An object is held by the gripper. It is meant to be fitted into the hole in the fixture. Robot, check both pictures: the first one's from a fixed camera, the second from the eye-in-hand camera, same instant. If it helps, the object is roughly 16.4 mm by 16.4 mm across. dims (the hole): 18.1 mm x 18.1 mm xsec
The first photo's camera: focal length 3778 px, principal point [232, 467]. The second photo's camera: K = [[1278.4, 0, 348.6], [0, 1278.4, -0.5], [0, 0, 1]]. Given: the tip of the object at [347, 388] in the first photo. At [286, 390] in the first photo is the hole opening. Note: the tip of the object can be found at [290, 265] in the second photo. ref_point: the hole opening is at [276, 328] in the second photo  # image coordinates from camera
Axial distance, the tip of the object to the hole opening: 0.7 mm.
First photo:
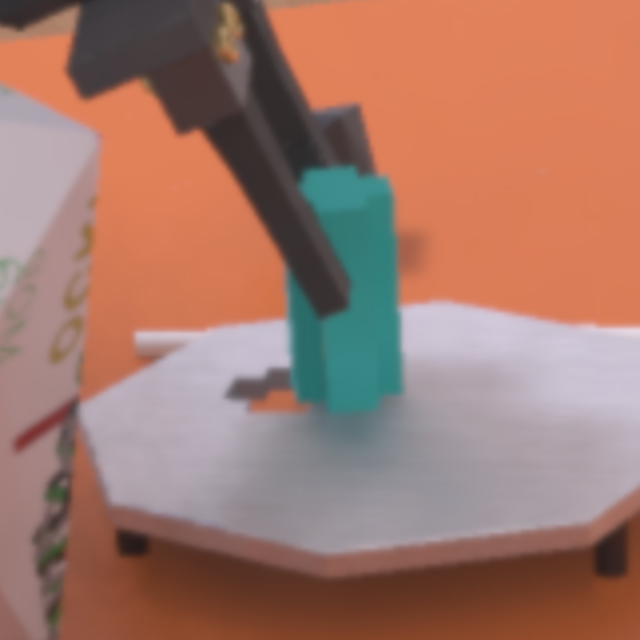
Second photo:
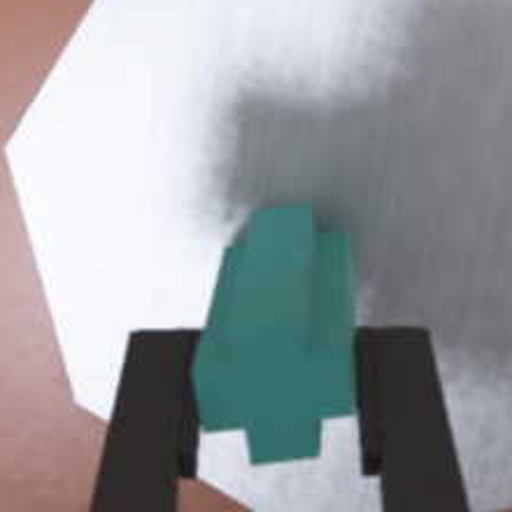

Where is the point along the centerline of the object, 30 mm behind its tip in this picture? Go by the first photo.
[336, 207]
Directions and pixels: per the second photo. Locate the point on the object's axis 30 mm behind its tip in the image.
[275, 379]
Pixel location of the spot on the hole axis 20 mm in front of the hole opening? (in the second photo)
[256, 405]
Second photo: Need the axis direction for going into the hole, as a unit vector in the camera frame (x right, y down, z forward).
[0.06, -0.20, 0.98]
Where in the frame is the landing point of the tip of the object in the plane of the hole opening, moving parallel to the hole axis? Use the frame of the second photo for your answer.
[290, 263]
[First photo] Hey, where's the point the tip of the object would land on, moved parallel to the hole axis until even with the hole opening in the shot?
[347, 392]
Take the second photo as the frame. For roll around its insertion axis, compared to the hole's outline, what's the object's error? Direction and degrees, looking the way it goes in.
Counterclockwise 18°
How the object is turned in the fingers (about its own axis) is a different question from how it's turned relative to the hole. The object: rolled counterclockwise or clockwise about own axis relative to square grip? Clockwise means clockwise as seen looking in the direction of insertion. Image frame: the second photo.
Counterclockwise
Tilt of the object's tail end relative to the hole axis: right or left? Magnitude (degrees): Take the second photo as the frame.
Right, 3°
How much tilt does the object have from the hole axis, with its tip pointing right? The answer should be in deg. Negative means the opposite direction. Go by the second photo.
-3
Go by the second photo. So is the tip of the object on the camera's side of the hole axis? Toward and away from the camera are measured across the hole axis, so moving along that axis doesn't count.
Yes
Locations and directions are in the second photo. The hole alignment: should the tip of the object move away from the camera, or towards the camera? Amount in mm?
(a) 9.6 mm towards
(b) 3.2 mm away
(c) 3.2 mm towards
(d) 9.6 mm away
d
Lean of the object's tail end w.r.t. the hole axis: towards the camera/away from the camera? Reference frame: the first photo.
Towards
